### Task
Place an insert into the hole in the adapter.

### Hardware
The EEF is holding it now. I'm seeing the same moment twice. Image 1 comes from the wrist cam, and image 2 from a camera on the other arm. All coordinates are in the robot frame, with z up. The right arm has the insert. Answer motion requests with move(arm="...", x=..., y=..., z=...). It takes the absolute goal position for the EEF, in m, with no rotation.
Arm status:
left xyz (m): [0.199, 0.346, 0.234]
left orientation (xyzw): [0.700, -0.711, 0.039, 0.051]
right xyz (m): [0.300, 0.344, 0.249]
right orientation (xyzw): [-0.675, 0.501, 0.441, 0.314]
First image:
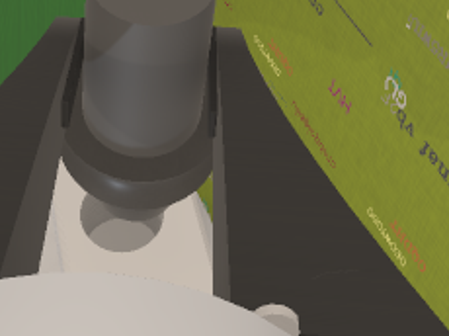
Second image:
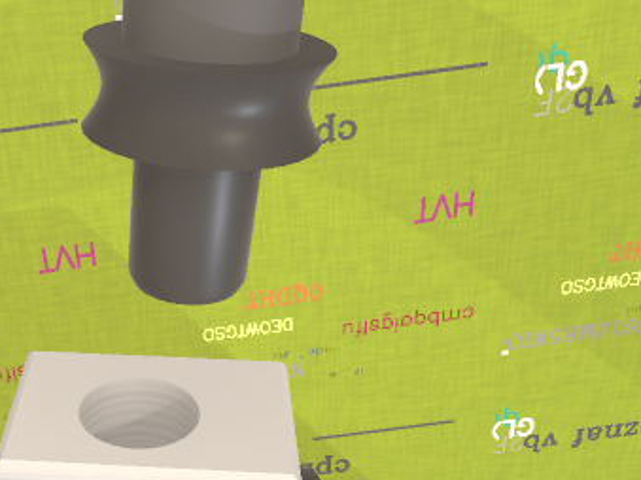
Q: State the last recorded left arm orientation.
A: [0.700, -0.711, 0.039, 0.051]
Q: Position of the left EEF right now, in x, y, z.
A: [0.199, 0.346, 0.234]
